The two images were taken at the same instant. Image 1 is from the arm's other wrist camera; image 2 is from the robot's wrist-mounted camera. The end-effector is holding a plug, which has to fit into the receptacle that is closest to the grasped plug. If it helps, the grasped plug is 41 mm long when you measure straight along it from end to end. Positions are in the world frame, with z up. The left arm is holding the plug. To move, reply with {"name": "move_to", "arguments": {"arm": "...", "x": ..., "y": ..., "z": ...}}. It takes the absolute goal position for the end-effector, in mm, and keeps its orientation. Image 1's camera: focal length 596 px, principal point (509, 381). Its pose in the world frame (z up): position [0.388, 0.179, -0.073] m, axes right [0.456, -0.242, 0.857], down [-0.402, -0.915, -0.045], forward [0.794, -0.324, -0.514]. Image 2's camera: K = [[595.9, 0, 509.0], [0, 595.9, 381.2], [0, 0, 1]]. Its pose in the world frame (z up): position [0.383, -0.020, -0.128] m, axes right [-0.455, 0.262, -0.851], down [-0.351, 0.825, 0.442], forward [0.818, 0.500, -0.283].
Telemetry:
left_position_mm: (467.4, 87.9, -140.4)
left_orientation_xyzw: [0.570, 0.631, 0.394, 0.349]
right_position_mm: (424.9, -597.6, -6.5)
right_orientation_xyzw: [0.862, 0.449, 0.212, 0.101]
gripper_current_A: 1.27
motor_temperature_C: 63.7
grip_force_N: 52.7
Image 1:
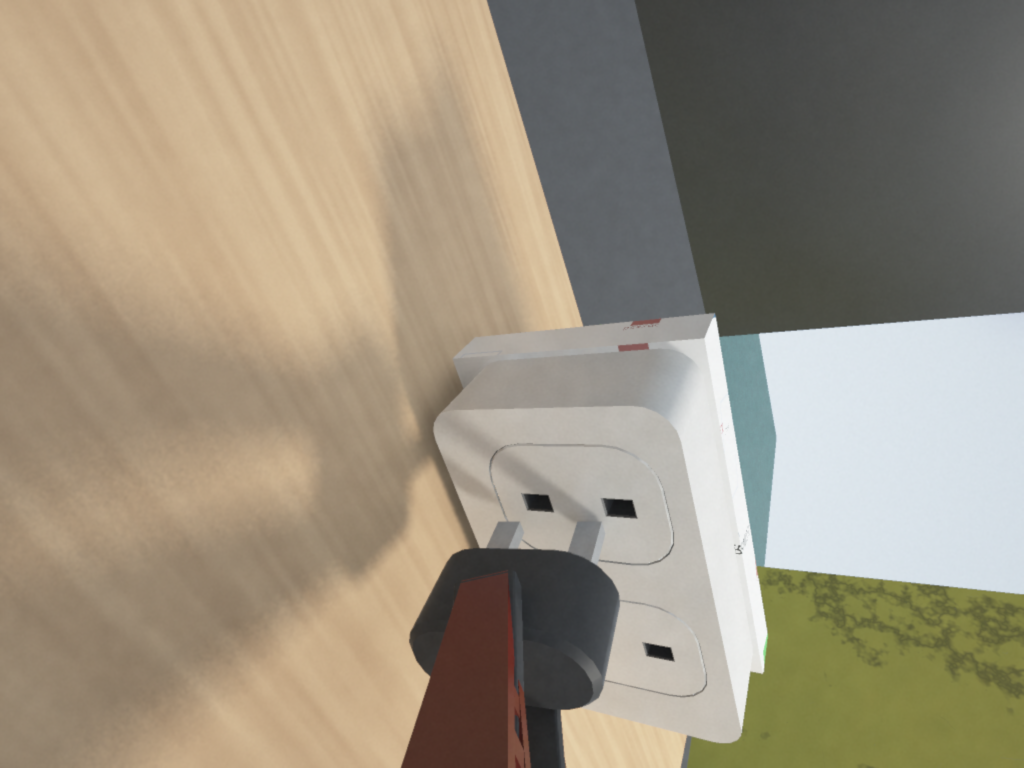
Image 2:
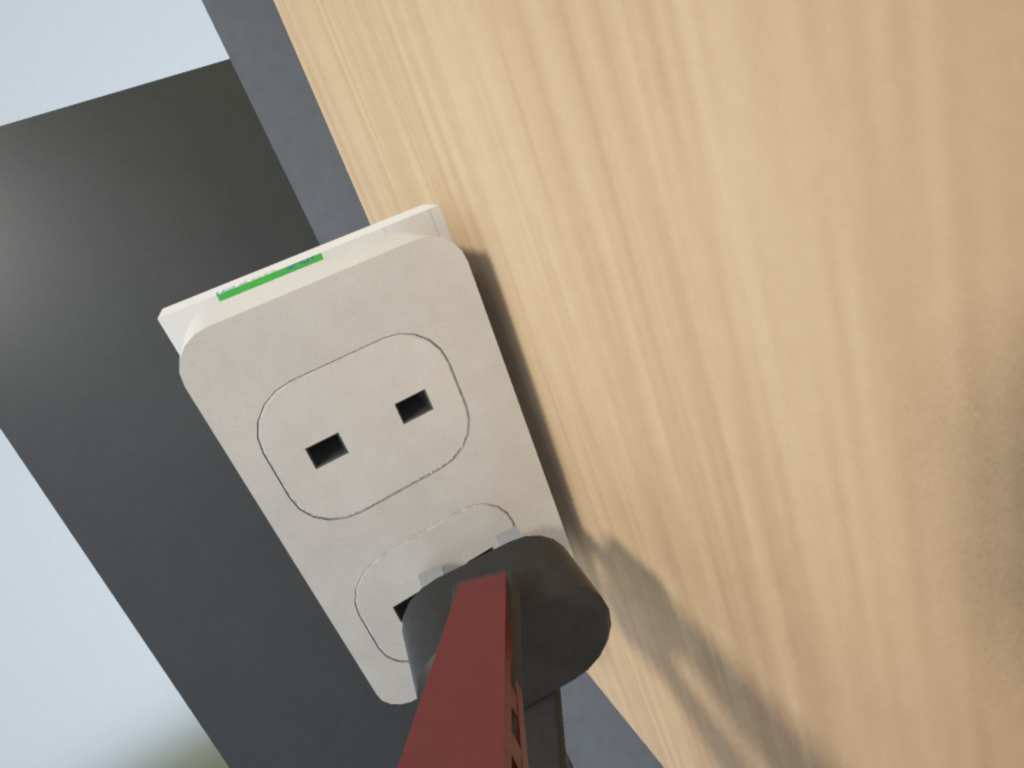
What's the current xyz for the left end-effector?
(467.4, 87.9, -140.4)

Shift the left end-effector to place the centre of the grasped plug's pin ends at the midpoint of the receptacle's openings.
{"name": "move_to", "arguments": {"arm": "left", "x": 468.5, "y": 94.0, "z": -132.2}}
